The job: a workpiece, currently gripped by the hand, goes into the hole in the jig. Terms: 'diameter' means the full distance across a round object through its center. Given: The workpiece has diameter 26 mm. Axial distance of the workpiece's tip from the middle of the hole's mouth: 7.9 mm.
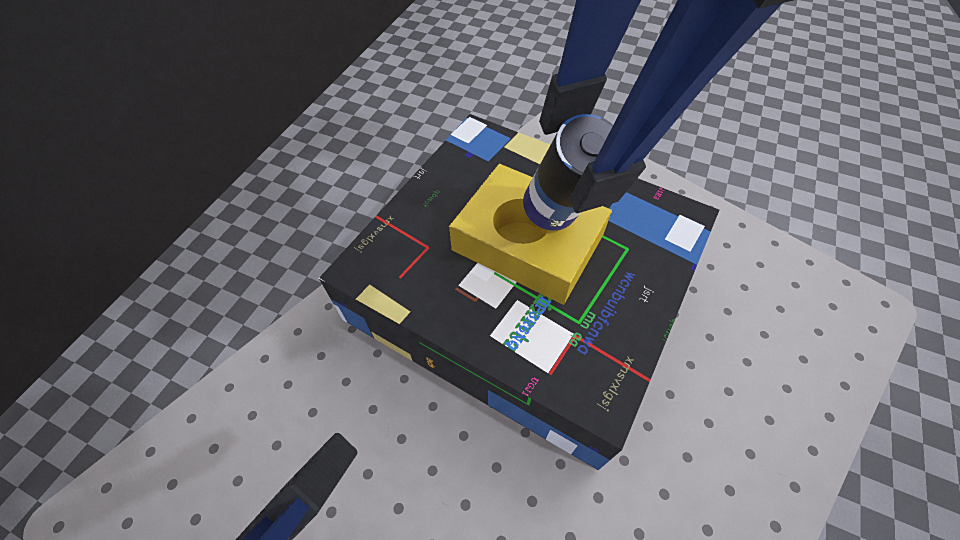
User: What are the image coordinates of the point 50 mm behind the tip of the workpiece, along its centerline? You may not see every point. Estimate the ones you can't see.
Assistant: x=592, y=145
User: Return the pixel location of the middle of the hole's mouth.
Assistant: x=521, y=220
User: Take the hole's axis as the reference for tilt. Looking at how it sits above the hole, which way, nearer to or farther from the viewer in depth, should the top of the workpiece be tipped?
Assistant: Away from the viewer
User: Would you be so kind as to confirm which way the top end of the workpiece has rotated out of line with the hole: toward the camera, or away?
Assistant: Toward
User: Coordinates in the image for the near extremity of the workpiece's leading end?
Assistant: x=545, y=229
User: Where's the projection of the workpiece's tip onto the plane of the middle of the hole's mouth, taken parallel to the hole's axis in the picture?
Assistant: x=548, y=215
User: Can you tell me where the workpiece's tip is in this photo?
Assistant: x=550, y=204
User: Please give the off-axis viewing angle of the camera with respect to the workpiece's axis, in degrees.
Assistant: 30°
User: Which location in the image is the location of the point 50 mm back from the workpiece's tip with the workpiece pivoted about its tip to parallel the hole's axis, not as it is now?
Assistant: x=567, y=113
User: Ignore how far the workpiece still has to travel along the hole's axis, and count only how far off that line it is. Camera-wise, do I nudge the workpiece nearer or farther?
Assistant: nearer
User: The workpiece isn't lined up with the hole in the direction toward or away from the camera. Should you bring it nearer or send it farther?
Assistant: Nearer
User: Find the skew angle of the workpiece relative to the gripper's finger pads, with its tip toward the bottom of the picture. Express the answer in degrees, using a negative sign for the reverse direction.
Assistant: -1
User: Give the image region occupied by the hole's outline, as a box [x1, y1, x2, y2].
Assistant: [493, 198, 550, 243]
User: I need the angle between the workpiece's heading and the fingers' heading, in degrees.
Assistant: 6°
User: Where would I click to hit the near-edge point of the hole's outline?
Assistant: x=518, y=243
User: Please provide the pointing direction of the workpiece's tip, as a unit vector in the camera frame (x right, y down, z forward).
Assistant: [-0.15, 0.28, 0.95]
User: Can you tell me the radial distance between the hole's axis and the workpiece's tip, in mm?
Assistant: 13.0 mm
